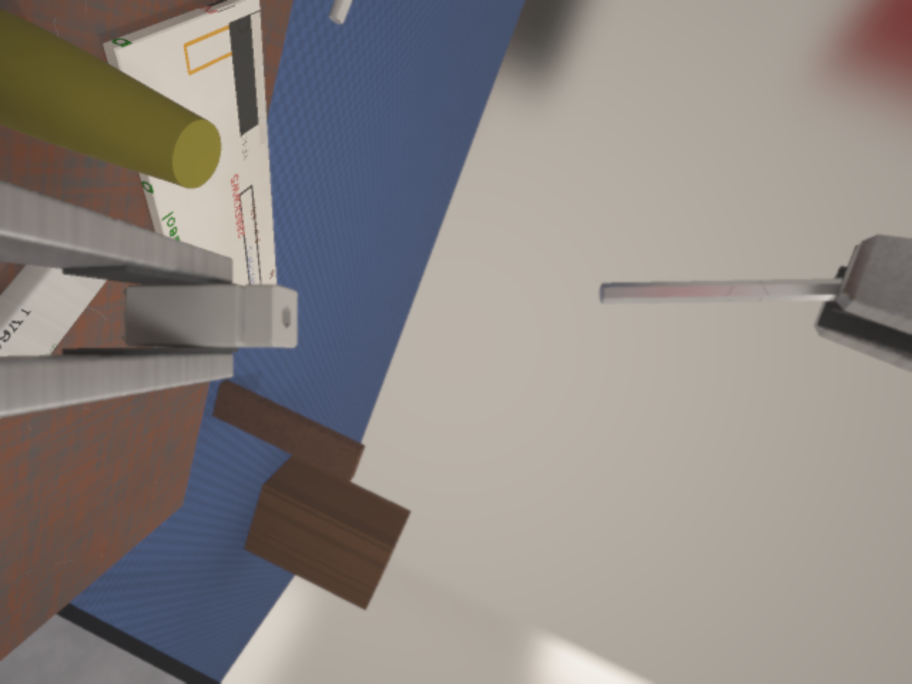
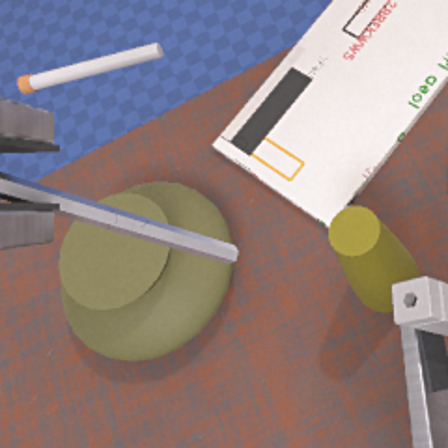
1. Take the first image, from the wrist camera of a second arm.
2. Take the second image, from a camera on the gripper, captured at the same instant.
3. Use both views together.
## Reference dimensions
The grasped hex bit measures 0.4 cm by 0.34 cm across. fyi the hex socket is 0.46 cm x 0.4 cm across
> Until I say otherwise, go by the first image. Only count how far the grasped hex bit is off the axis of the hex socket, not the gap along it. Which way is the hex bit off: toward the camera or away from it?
Away from the camera, 1 mm.
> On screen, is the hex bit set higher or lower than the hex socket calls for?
higher
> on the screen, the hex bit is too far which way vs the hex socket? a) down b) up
b
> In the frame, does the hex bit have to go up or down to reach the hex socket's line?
It has to go down in the frame.
